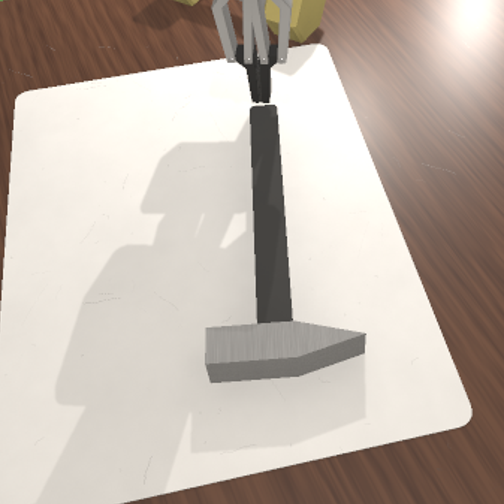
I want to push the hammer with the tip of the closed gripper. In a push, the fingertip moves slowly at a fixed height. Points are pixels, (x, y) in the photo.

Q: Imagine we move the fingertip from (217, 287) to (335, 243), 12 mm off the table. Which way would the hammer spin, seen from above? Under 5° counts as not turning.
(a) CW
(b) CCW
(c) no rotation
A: a
